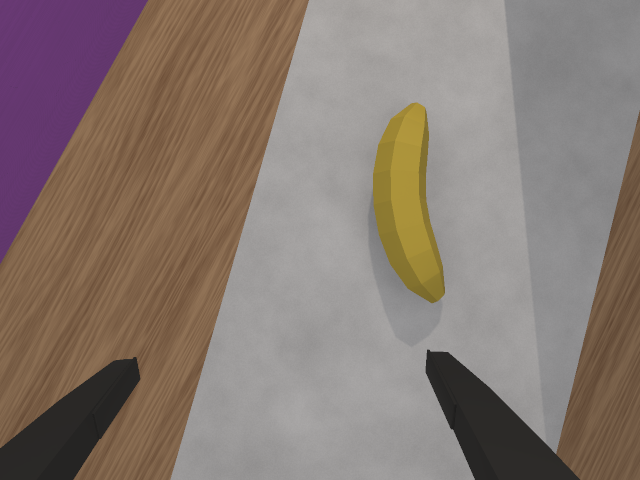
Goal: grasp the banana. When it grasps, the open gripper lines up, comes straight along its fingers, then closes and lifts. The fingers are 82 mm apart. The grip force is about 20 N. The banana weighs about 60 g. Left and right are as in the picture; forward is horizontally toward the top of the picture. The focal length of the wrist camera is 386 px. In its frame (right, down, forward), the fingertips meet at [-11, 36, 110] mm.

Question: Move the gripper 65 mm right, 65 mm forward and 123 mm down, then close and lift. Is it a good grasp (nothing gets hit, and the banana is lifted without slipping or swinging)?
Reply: Yes

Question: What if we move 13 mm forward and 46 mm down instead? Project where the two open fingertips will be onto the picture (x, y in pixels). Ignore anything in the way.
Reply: [191, 302] and [393, 298]

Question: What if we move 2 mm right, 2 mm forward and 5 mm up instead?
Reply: [138, 364] and [437, 356]

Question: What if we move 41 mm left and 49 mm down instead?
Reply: [91, 334] and [292, 329]
